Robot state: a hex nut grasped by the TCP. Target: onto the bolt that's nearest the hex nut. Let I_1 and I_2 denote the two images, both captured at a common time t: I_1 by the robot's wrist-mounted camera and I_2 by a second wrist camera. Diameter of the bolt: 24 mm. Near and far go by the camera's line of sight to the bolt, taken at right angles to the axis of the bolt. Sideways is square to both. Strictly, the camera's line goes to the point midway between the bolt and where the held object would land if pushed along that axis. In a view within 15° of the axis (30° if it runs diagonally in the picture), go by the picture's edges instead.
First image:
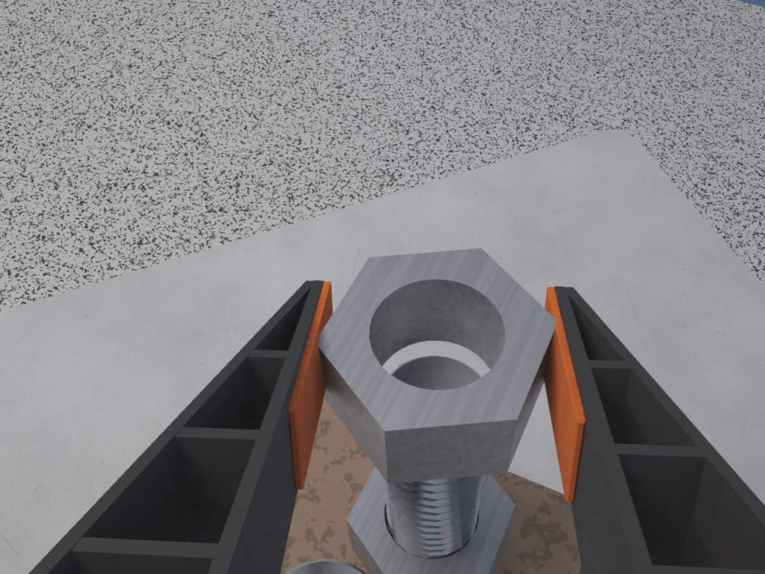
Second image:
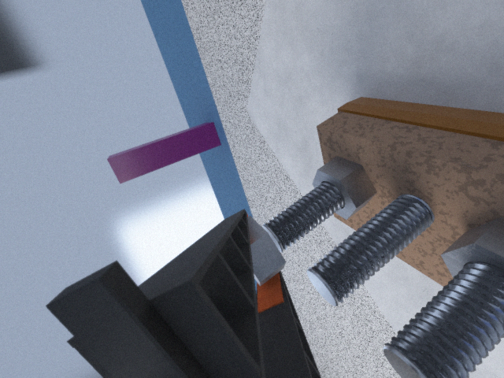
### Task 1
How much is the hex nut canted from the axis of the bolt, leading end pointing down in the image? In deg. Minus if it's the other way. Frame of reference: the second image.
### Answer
0
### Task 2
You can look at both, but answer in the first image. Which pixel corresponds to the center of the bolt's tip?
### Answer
(435, 400)
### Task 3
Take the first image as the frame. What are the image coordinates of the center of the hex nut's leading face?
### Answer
(435, 390)
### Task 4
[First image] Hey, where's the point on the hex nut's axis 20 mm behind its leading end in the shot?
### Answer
(436, 332)
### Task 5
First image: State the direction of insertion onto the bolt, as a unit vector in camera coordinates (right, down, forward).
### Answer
[0.03, 0.63, 0.78]
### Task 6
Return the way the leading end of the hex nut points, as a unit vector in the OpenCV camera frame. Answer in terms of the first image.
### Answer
[0.04, 0.63, 0.78]
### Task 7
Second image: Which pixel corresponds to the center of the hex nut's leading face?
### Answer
(267, 242)
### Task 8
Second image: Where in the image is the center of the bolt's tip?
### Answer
(271, 239)
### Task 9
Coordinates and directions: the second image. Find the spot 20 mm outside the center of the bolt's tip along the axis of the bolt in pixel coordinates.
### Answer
(248, 256)
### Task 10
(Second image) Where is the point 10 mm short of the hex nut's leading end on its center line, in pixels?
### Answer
(255, 250)
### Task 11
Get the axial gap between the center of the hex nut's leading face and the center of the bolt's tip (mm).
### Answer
3.7 mm
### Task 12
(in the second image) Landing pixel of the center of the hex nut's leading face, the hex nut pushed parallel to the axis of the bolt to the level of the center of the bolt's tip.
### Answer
(271, 239)
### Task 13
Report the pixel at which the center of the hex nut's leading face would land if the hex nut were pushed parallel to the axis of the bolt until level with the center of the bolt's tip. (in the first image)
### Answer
(435, 400)
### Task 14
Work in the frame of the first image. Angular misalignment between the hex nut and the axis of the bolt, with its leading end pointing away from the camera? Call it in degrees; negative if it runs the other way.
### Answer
0
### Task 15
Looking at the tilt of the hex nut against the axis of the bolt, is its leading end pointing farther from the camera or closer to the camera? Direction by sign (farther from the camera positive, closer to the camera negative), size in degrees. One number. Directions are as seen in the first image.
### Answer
0
